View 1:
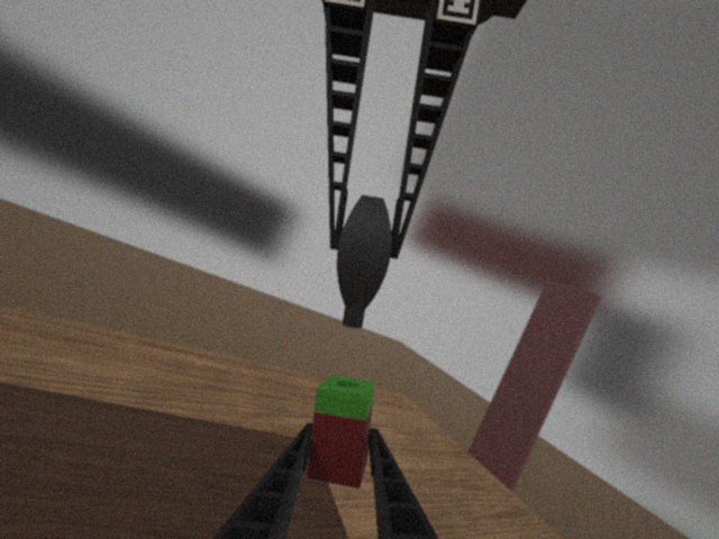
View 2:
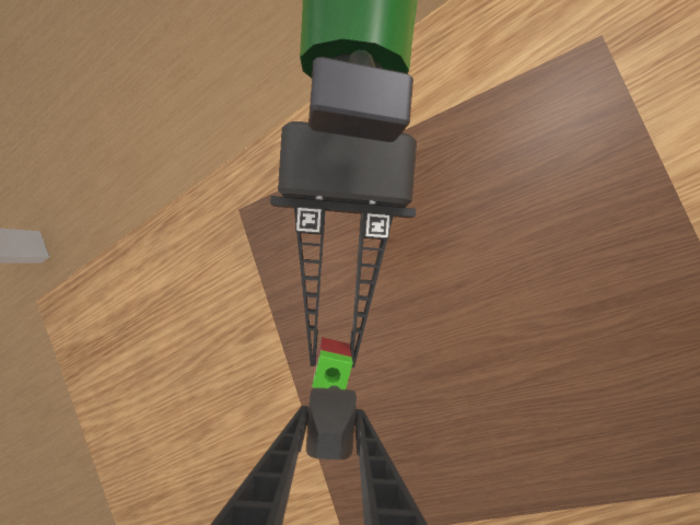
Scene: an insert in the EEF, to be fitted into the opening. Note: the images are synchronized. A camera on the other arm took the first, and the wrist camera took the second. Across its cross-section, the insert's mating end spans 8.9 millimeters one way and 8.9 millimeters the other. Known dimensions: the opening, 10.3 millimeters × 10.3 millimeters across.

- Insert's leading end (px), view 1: (352, 325)
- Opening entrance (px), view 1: (347, 383)
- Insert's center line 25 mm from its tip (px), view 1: (361, 269)
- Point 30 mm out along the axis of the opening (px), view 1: (354, 314)
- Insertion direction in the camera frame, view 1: [-0.10, 0.99, -0.09]
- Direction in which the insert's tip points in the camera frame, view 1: [-0.16, 0.98, 0.08]
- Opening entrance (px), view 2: (332, 375)
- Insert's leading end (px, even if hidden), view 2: (333, 393)
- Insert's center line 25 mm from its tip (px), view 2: (332, 412)
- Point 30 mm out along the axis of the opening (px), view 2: (332, 401)
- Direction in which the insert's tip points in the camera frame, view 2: [-0.02, 0.07, 1.00]
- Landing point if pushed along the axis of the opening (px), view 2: (333, 372)
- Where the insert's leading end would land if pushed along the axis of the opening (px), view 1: (346, 384)
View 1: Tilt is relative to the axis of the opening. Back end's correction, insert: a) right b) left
b
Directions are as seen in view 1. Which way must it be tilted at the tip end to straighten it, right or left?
right
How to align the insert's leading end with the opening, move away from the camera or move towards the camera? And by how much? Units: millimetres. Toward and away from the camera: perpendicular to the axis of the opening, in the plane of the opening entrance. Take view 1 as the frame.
2.0 mm away
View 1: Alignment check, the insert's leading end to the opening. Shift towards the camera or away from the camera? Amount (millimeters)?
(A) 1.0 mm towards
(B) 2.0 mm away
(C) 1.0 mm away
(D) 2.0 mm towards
B
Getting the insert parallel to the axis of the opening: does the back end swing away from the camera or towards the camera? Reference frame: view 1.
Away
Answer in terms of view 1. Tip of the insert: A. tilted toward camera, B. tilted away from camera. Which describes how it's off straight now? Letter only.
B
